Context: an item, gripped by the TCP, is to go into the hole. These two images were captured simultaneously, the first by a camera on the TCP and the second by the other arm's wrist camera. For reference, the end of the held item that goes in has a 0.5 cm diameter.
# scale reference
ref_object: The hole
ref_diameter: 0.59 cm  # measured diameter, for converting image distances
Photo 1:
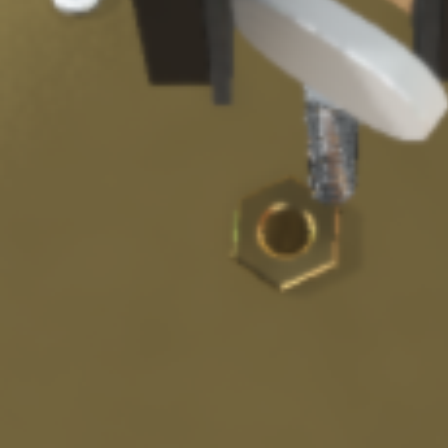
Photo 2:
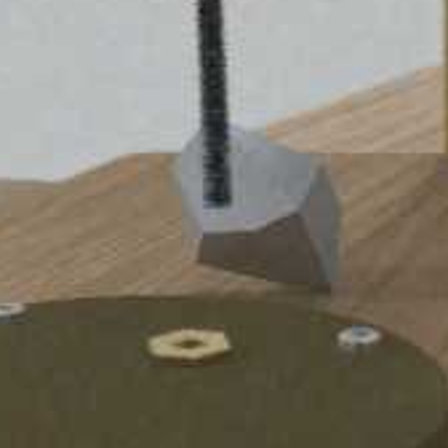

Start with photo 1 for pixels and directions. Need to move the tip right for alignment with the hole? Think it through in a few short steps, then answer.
Tip at [332, 184], hole at [286, 230]
Gap along the axis ≈ 21.3 mm
Pushed straight in, it lands at [332, 231]
Its miss has a component of 46.4 px right
Scale that way ≈ 8.27 px/mm
Offset = 46.4 / 8.27 = 5.6 mm
So: No

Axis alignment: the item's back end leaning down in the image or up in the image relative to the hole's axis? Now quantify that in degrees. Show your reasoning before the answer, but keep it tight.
Tip at [332, 184]
30 mm back along its center line: [333, 91]
If it were straight, that would be at [333, 91]
The difference has a component of 0.0 px up in the image
At about 10.89 px/mm, that's 0.0 / 10.89 = 0.0 mm
Its back end leans asin(0.0 / 30) = 0° that way
So: 0°
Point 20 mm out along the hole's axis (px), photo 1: [280, 186]
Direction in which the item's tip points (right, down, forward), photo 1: [0.05, 0.33, 0.94]
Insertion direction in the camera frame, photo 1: [0.05, 0.33, 0.94]
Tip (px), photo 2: [218, 206]
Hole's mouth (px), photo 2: [189, 341]
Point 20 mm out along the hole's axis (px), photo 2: [182, 218]
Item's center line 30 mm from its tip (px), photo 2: [209, 8]
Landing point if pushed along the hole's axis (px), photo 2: [224, 338]

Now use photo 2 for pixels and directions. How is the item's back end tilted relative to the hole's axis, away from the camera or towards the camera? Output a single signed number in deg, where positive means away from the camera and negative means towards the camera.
0

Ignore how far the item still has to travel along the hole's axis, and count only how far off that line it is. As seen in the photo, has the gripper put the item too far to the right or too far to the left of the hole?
It has put it too far to the right.
